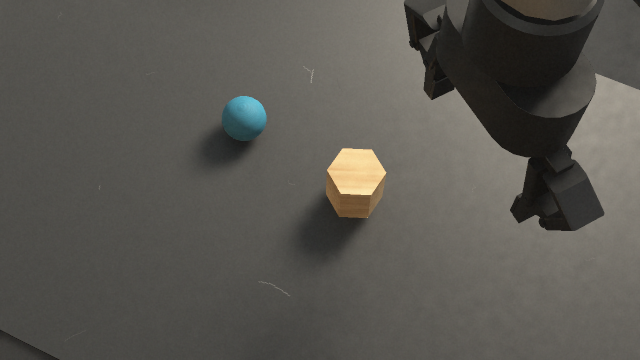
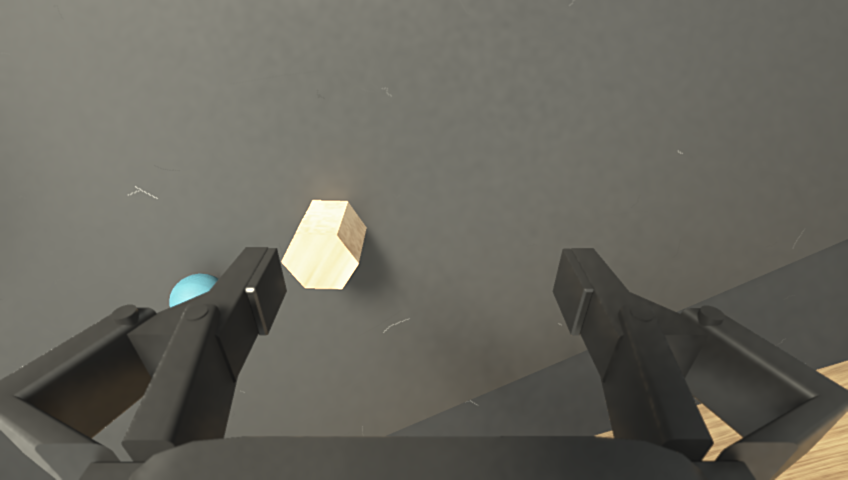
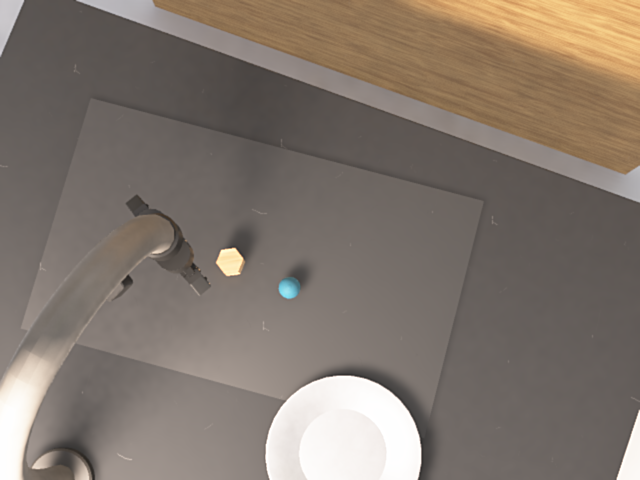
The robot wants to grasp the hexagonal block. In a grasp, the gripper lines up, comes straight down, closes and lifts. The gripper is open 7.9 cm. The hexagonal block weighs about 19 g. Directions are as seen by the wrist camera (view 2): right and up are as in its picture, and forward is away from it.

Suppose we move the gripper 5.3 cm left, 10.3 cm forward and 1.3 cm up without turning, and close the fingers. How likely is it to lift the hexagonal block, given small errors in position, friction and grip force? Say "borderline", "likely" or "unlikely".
likely

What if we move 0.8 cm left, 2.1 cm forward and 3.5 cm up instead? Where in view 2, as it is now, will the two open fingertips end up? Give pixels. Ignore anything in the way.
(280, 162) and (511, 163)

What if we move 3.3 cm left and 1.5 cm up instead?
(166, 217) and (441, 218)

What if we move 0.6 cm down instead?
(282, 290) and (556, 290)

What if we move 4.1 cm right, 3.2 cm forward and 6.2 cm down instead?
(424, 431) and (637, 430)
